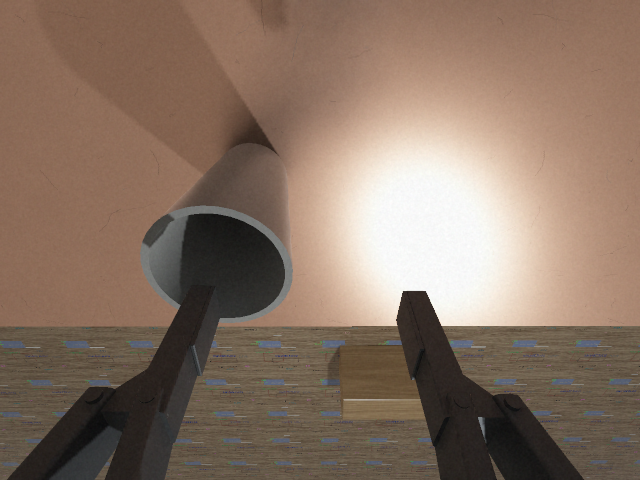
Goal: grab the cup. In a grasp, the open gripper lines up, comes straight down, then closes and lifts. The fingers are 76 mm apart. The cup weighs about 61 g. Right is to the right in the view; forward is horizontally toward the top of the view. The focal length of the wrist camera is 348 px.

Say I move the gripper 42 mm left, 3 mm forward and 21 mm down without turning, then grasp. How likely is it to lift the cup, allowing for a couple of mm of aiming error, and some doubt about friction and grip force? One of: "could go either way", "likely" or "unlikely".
likely
